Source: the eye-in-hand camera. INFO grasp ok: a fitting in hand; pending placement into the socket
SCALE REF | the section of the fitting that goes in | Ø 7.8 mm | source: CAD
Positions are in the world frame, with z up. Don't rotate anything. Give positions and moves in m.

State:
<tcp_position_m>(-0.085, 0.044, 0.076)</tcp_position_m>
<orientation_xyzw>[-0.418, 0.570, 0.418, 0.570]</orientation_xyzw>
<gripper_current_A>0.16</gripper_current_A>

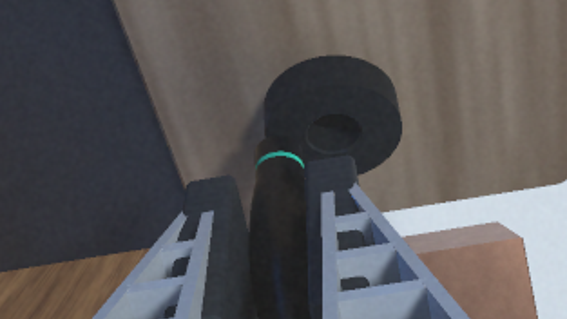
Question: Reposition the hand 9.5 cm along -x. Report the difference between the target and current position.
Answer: (-0.095, 0.000, 0.000)
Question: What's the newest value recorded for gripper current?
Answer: 0.16 A
